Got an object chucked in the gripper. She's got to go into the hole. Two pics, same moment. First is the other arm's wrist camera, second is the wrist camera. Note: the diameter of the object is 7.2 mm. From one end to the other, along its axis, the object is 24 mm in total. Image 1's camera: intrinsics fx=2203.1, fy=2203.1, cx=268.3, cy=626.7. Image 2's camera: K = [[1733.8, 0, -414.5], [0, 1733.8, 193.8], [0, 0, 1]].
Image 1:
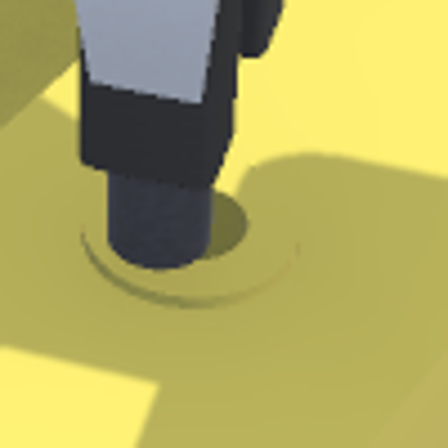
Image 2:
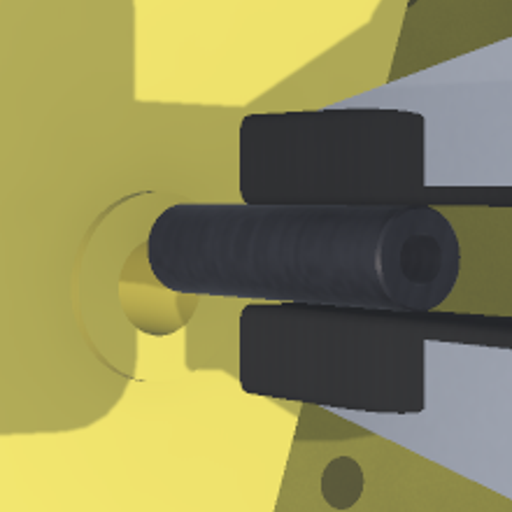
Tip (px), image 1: (158, 234)
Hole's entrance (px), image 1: (191, 221)
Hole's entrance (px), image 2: (160, 286)
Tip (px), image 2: (185, 248)
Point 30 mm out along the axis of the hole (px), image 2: (456, 310)
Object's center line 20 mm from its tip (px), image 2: (371, 256)
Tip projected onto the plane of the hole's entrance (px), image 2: (176, 247)
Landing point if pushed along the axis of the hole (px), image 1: (158, 246)

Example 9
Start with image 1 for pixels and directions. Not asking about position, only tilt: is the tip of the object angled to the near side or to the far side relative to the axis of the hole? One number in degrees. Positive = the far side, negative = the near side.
0

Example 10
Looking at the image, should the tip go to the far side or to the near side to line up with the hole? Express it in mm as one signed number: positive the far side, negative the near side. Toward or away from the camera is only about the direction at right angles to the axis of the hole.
2.7

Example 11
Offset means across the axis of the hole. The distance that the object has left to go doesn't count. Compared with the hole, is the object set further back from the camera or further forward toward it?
Further forward

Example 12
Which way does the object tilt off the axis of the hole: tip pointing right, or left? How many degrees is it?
0°
